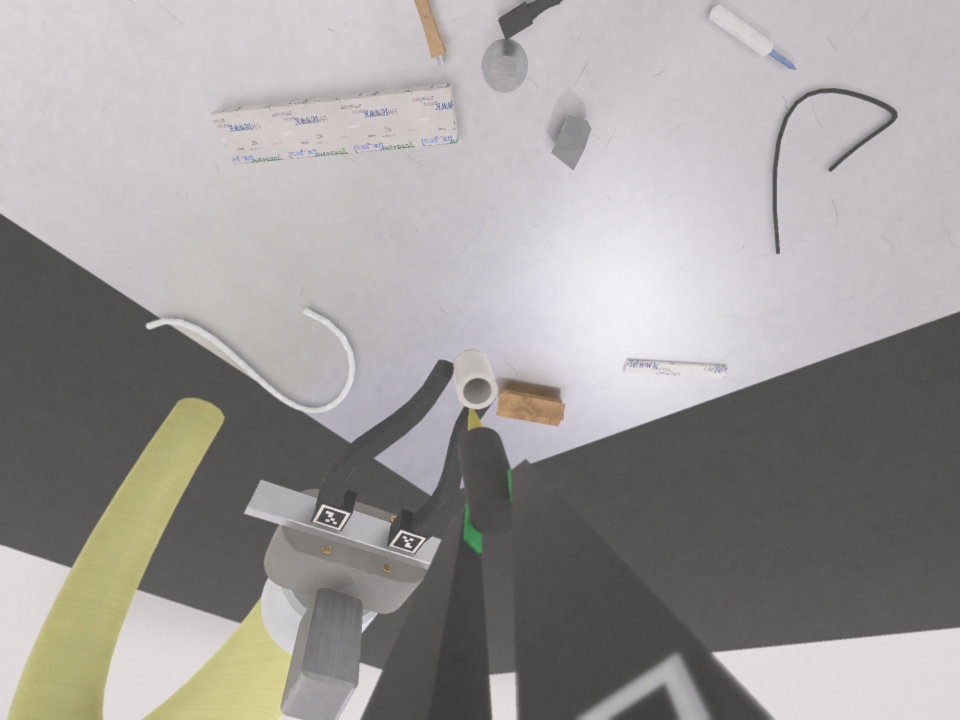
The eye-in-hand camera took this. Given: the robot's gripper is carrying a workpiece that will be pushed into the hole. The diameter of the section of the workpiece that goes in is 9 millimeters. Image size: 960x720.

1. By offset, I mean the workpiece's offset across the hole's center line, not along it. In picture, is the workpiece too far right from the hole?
No

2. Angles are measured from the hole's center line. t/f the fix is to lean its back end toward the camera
true

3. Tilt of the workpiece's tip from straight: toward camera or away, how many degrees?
Toward, 2.8°

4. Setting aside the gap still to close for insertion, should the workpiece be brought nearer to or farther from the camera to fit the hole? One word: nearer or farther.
nearer
